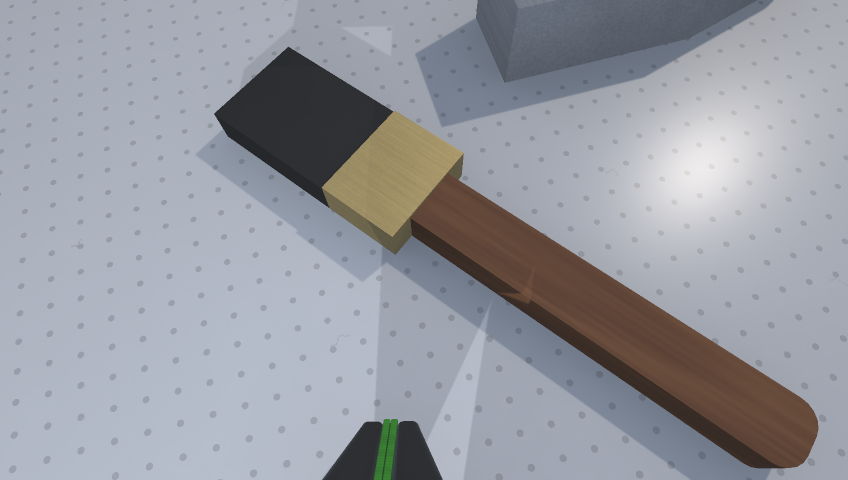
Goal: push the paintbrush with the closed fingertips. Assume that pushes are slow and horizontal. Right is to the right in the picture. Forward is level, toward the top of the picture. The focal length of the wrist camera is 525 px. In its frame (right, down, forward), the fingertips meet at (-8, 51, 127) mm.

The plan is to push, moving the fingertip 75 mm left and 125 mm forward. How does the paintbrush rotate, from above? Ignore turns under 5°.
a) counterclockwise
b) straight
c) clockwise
b

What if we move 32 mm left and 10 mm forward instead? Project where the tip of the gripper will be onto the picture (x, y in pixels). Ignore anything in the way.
(266, 406)

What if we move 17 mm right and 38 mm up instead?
(470, 440)

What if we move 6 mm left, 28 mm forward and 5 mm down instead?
(372, 340)

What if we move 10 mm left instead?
(349, 449)
